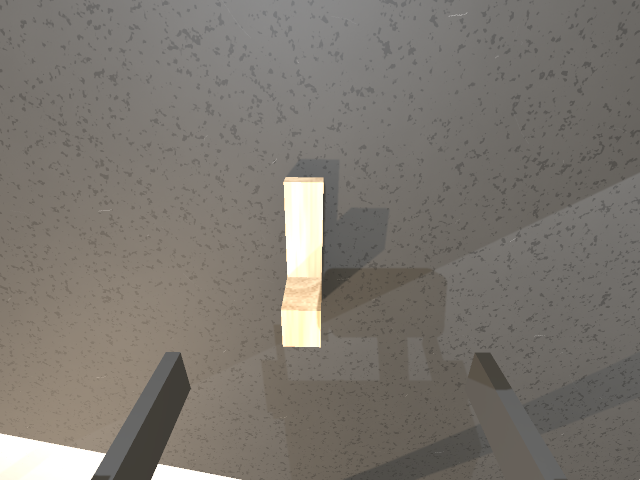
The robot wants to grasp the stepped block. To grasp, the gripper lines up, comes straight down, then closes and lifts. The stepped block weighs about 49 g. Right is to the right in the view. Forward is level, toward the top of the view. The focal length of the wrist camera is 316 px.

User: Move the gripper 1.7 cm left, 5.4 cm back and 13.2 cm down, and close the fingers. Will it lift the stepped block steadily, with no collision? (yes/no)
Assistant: yes

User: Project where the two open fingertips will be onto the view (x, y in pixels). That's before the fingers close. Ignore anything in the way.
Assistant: [242, 281] and [363, 281]

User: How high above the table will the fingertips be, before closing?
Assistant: 2.2 cm
